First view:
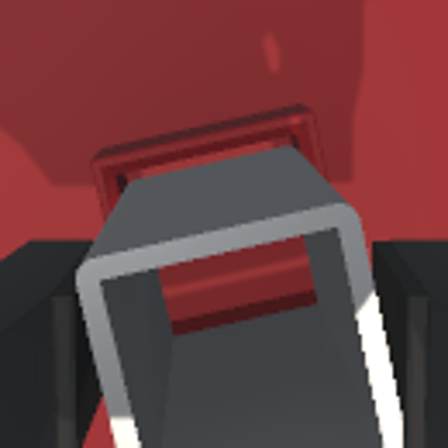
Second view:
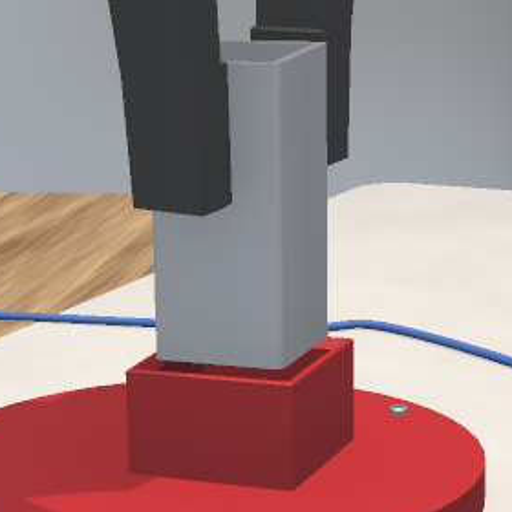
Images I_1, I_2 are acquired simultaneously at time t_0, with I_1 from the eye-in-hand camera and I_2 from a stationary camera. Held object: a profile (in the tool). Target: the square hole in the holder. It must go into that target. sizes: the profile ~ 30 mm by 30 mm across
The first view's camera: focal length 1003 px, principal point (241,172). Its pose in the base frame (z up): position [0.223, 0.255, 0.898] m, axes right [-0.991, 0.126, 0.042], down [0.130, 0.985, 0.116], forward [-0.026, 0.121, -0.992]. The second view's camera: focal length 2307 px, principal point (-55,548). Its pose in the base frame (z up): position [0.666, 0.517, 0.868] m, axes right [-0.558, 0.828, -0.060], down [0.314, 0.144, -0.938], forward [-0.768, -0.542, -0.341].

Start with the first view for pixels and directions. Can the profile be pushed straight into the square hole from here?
Yes. It's lined up and straight, so guide it straight in.

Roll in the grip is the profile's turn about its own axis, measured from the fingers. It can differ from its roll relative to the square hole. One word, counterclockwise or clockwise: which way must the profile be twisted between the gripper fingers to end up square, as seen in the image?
clockwise
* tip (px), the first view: (229,249)
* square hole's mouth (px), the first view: (226,246)
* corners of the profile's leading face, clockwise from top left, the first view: (122,182), (297,143), (334,314), (163,353)
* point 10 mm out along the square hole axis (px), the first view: (228,258)
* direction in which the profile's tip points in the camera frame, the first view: [-0.04, -0.12, 0.99]
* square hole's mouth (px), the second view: (241,353)
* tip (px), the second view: (242,346)
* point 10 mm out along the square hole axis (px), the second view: (240,309)
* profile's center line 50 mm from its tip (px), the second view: (238,120)
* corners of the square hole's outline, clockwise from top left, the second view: (146,366), (202,330), (333,340), (282,378)
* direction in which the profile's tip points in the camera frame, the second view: [0.06, 0.94, 0.35]
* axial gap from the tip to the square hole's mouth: 2 mm
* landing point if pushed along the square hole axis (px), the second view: (243,353)
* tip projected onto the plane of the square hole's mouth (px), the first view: (229,247)
